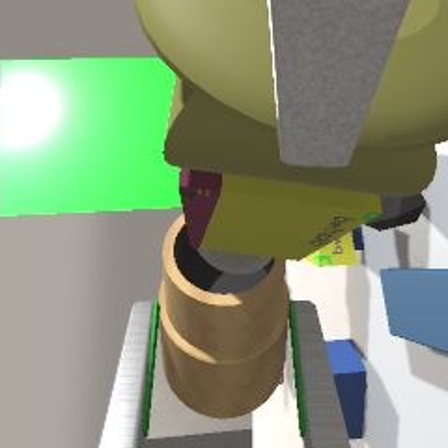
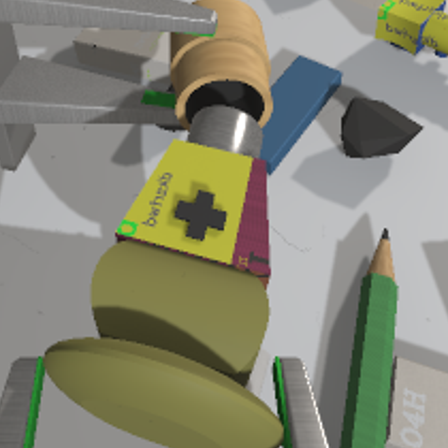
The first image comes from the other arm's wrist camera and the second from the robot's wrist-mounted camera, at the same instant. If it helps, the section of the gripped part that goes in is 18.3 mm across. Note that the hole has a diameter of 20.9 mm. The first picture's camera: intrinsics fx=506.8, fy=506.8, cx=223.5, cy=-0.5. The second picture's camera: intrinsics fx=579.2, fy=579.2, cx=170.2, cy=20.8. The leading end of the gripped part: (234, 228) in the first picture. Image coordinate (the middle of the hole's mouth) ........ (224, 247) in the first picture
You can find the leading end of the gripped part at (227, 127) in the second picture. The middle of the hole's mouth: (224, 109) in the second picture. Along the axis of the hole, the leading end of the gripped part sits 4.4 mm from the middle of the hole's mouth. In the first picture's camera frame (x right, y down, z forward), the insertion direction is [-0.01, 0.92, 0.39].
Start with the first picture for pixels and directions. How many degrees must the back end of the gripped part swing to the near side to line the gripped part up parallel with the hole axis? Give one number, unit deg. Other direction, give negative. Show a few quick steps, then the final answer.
If it were straight, the gripped part would be seen about 43° from end-on
It's seen about 28° from end-on
Its back end leans 43 - 28 = 15° to the near side, so its tip points to the far side
=> -15
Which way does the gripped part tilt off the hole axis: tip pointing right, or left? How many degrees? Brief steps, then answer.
Tip at (234, 228)
30 mm back along its center line: (265, 141)
If it were straight, that would be at (237, 103)
The difference has a component of 26.9 px right
At about 5.84 px/mm, that's 26.9 / 5.84 = 4.6 mm
Its back end leans asin(4.6 / 30) = 9° that way, so its tip points left
=> Left, 9°
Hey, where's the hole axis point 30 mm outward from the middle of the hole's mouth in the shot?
(226, 126)
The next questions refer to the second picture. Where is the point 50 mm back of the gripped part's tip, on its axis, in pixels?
(176, 333)
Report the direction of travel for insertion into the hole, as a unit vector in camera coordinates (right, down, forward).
[-0.01, -0.60, 0.80]
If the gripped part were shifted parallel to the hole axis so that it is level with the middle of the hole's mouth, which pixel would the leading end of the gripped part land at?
(226, 114)
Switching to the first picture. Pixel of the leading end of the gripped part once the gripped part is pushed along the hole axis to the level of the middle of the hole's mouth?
(234, 244)
